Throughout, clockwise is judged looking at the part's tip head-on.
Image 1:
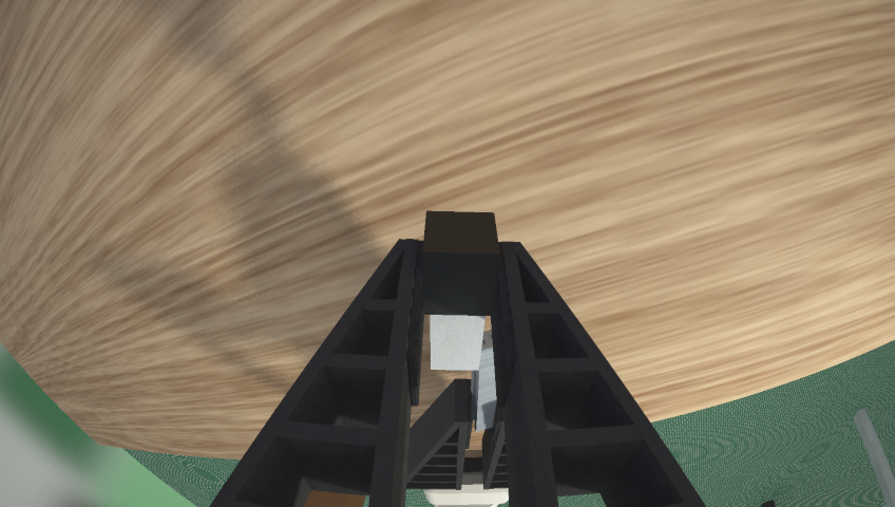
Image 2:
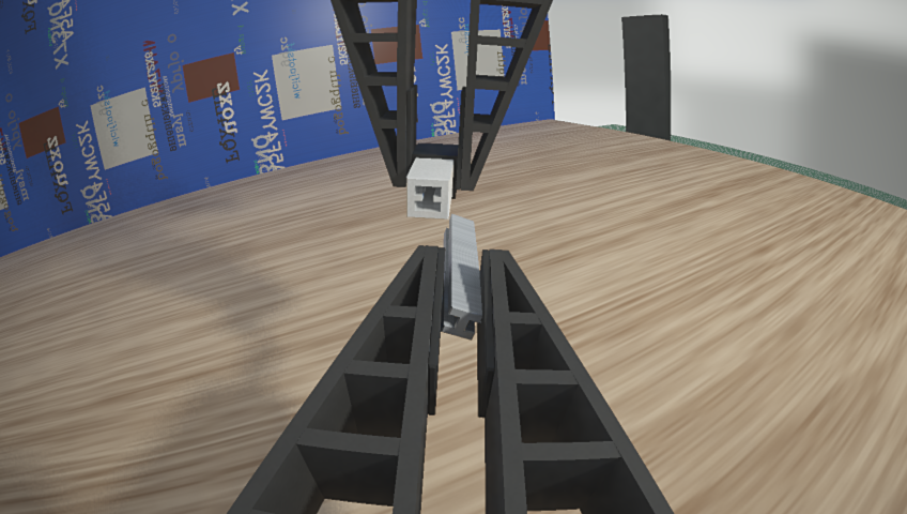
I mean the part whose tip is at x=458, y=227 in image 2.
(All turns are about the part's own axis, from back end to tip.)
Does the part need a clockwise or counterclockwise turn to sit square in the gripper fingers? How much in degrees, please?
clockwise, 17°
